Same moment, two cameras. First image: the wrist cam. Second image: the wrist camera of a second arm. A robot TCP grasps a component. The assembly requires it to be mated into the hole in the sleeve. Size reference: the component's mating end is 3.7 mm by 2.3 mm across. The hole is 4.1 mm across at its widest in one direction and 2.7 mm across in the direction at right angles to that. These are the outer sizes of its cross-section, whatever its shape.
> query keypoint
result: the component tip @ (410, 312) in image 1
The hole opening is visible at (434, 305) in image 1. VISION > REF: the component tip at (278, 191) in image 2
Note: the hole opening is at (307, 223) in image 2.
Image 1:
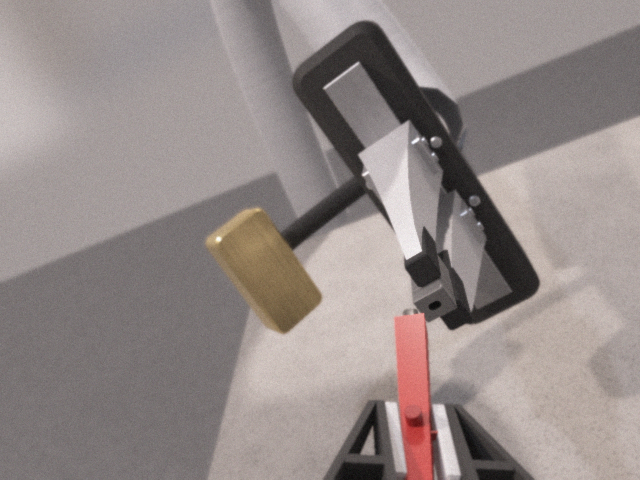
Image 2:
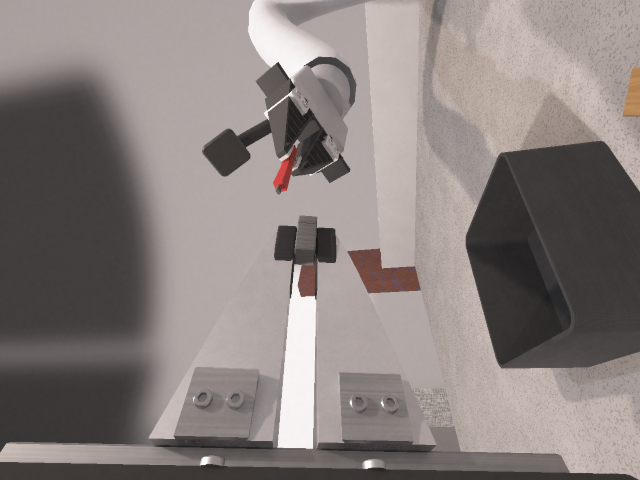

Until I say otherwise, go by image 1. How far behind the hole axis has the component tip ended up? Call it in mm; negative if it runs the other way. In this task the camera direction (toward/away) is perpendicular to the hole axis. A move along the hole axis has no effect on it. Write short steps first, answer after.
Image 1: tip at (410, 312), hole at (434, 305)
Image 2: tip at (278, 191), hole at (307, 223)
Let g be the gap along the axis, d the offset away from image 1's camera, and s the offset to the right in image 1
s ≈ -6.6 mm
In image 1 it looks 0.8 mm out along the axis: 0.53 g + 0.85 d + 0.03 s = 0.8
In image 2 it looks -18.6 mm across the axis (right is positive): 0.89 d + 0.46 s = -18.6
Solving: g = 29.9 mm, d = -17.5 mm
Answer: -17.5

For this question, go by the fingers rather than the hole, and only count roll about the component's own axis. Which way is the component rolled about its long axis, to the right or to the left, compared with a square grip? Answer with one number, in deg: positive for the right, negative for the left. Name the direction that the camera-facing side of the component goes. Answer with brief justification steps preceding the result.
Across its tip, its midline runs from (402, 313) to (418, 311)
Square in the fingers, that would run from (402, 311) to (418, 313)
So it's rolled about 17° to the left
Answer: -17

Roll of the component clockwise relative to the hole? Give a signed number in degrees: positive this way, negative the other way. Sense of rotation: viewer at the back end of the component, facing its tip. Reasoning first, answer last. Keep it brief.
Across its tip, its midline runs from (402, 313) to (418, 311)
Matched to the hole, that would run from (403, 315) to (417, 309)
So it's rolled about 23° clockwise
Answer: 23

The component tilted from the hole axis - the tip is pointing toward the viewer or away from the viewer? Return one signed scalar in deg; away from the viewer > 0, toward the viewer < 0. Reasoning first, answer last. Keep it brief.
If it were straight, the component would be seen about 33° from end-on
It's seen about 38° from end-on
Its back end leans 38 - 33 = 5° away from the viewer, so its tip points toward the viewer
Answer: -5
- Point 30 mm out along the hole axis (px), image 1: (445, 369)
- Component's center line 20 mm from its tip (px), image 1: (413, 372)
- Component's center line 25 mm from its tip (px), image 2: (286, 169)
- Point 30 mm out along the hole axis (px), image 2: (310, 191)
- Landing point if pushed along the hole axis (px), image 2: (270, 223)
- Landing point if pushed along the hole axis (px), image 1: (405, 256)

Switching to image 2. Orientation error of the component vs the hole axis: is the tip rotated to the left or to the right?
Left

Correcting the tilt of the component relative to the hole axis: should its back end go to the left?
Yes
